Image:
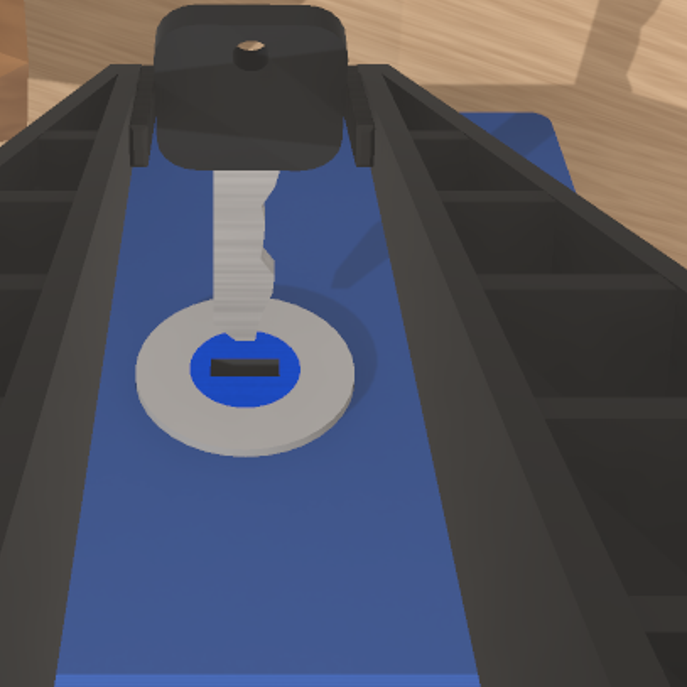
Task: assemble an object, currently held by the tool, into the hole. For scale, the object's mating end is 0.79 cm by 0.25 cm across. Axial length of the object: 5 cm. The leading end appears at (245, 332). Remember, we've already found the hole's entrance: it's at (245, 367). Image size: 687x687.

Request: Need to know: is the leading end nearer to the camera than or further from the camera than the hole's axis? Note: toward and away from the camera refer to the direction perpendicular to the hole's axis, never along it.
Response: Further
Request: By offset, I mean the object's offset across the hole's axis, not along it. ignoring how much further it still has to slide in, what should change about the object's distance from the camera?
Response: make it closer
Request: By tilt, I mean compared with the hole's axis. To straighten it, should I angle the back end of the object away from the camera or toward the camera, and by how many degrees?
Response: Away from the camera, 7.4 degrees
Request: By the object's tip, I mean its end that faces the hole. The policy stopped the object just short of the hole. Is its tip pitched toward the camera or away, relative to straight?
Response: Its tip is pitched away from the camera.
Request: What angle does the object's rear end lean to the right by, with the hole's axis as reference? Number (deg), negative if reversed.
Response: 0.5
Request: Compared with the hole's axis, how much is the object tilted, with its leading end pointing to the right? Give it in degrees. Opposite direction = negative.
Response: -0.5
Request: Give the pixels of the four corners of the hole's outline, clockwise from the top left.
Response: (210, 358), (279, 358), (279, 377), (210, 377)
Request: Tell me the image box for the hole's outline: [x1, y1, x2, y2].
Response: [210, 358, 279, 377]
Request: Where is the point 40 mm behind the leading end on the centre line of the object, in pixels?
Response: (250, 86)
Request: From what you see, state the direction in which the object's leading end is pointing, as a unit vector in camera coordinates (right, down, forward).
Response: [-0.01, 0.77, 0.64]
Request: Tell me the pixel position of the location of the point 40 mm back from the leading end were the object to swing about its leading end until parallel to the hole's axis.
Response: (247, 59)
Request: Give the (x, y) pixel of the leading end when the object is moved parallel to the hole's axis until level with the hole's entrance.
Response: (245, 354)
